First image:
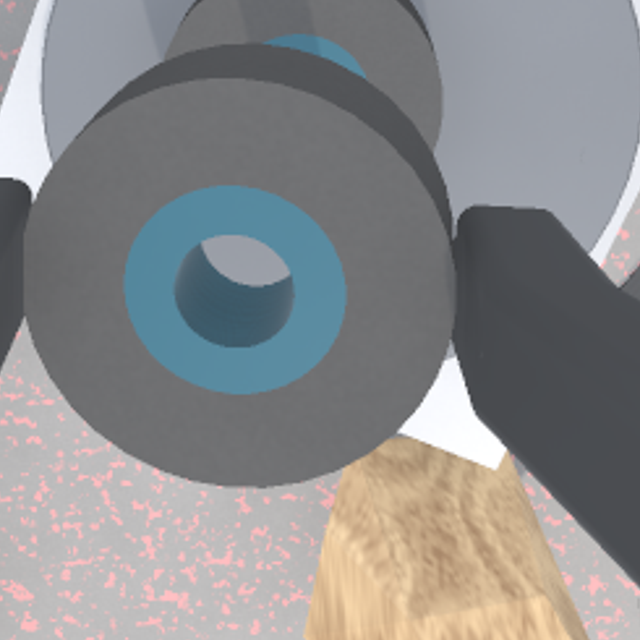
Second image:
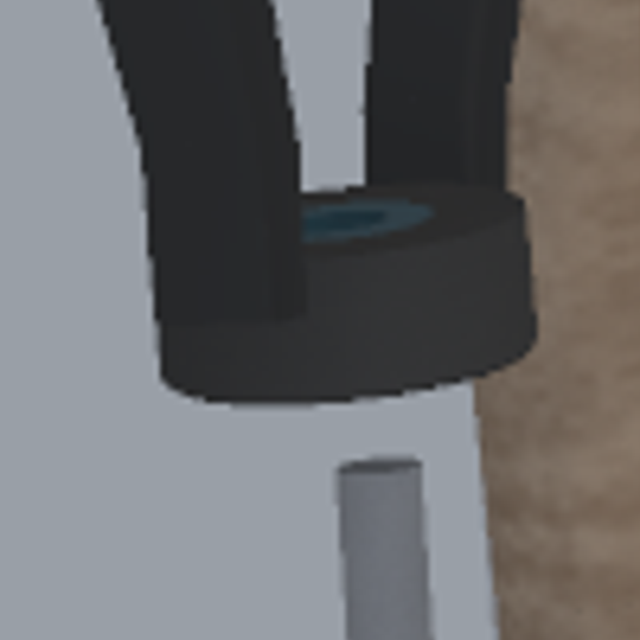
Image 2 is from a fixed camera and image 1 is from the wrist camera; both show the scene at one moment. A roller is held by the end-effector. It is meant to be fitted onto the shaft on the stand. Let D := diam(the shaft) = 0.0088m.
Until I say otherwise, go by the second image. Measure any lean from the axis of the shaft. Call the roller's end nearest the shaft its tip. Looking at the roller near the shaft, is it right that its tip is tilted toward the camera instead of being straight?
No
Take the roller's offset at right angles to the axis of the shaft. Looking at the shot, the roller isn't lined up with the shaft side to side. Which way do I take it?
Right
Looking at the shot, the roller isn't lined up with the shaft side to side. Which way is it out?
Left
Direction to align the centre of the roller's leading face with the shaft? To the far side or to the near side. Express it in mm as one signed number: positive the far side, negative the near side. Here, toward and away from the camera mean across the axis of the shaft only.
2.0
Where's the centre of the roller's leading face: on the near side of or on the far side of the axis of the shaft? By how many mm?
2.0 mm to the near side
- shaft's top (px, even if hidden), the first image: (285, 208)
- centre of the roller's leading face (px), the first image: (254, 235)
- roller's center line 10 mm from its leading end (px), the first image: (240, 272)
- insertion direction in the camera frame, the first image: [0.07, -0.29, 0.96]
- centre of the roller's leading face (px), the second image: (350, 362)
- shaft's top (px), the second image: (378, 465)
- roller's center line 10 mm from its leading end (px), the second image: (341, 265)
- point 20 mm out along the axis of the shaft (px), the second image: (364, 270)
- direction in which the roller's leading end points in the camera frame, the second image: [0.09, 0.99, 0.08]
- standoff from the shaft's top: 11.1 mm
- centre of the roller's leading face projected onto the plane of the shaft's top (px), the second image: (358, 471)
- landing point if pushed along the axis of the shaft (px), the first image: (260, 198)
